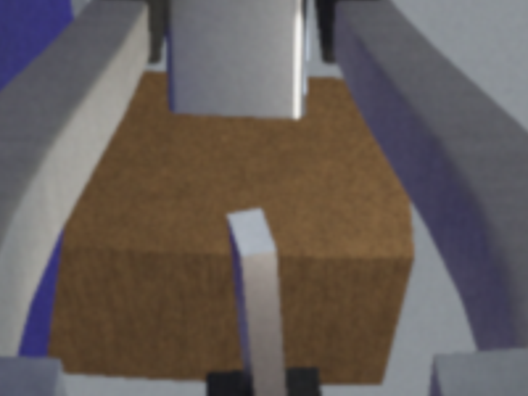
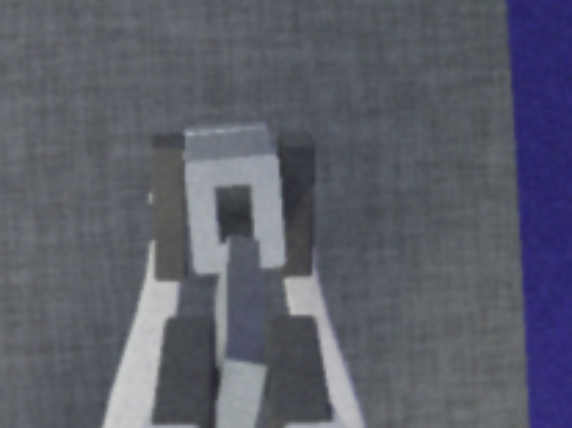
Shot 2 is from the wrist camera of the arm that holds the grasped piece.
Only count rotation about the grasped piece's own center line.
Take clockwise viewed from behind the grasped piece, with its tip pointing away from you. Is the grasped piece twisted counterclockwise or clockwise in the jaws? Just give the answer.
Clockwise
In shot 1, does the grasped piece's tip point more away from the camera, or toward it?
Toward
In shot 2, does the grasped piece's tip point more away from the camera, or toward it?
Away
